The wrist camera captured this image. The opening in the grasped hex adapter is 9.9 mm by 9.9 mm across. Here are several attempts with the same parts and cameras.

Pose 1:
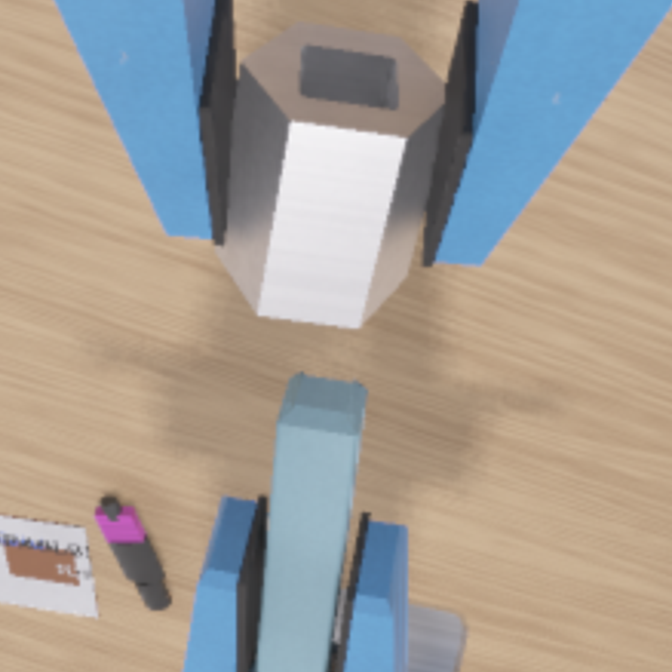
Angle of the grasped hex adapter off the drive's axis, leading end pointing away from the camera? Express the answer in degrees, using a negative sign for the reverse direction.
10

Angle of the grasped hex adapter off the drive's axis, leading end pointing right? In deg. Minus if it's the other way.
-5

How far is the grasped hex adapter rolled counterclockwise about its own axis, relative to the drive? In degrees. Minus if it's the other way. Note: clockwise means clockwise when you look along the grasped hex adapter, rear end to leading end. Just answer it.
8
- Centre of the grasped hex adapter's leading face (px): (310, 265)
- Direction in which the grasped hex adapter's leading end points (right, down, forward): [-0.13, 0.75, 0.65]

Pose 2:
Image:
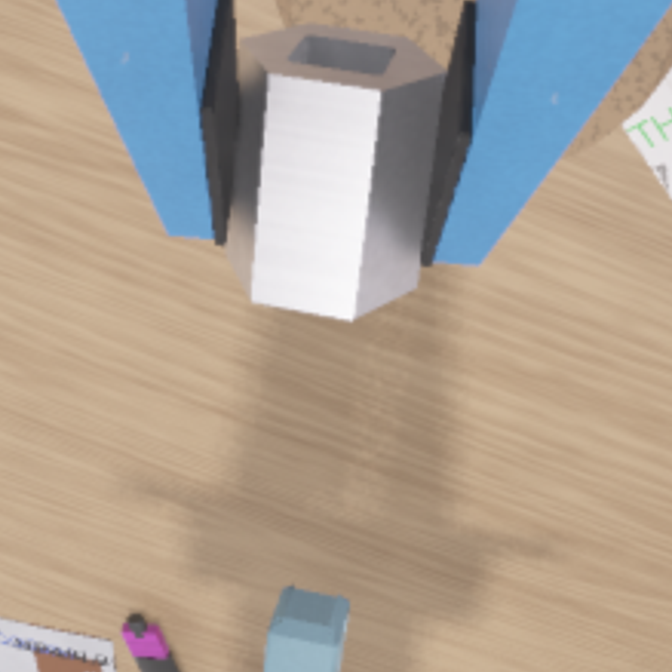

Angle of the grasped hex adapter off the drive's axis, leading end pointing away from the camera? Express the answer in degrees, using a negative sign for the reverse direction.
0

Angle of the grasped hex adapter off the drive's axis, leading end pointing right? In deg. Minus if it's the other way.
0

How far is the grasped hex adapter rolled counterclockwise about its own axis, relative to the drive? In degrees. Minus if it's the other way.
0
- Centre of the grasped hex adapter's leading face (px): (319, 272)
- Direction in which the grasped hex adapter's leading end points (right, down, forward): [-0.08, 0.88, 0.46]

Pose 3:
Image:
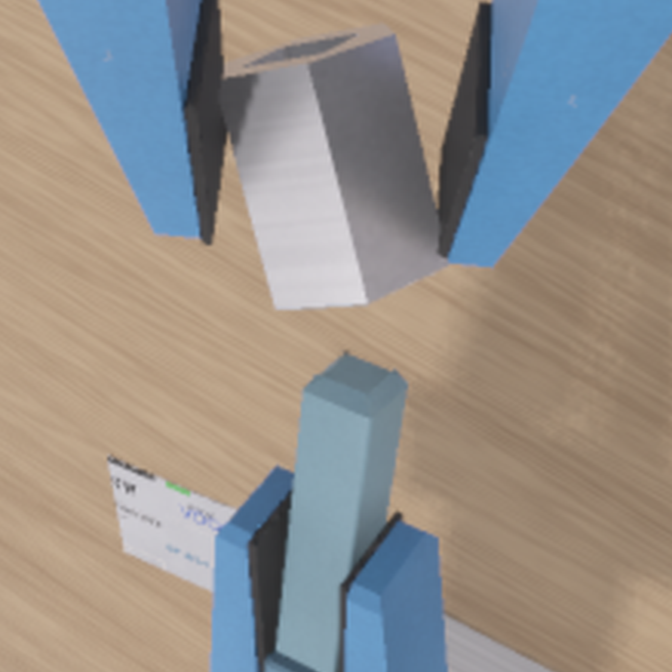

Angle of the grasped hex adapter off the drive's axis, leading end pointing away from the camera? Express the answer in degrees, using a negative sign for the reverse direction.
-10

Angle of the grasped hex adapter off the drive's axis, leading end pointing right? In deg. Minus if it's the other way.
20

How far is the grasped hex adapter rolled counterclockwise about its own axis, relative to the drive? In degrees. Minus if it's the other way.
6
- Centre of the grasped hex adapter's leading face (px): (358, 274)
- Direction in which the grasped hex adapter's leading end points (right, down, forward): [0.25, 0.93, 0.28]
